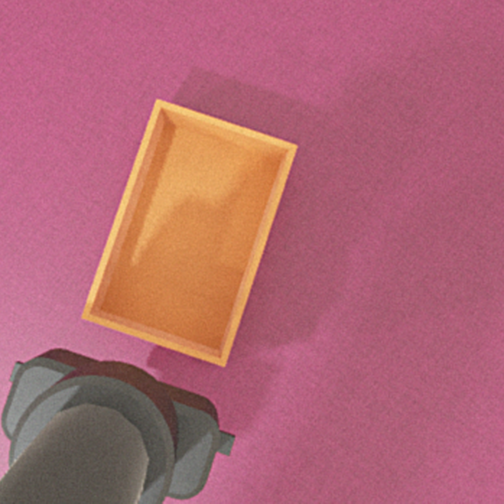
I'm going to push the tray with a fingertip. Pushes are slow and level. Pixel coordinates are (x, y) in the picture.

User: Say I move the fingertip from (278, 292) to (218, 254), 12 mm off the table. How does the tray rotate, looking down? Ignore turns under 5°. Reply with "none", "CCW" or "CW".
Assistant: none
